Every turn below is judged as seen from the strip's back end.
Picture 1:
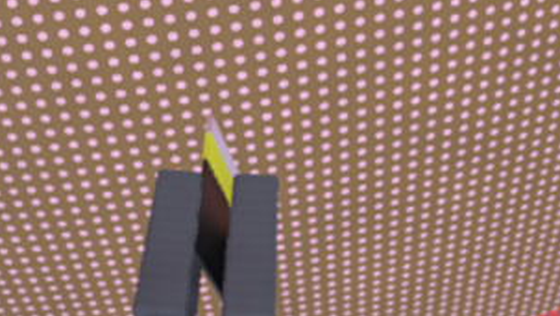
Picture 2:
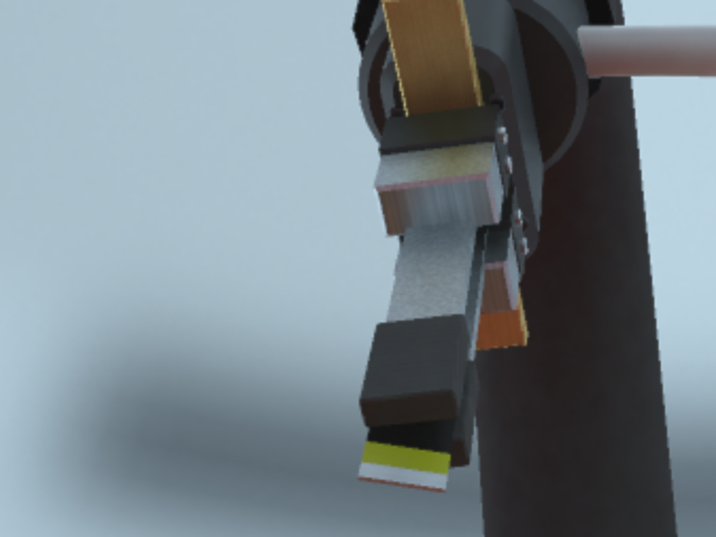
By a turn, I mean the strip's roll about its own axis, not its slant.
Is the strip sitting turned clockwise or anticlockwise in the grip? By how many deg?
18 degrees anticlockwise
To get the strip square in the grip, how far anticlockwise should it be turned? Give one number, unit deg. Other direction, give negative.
-18
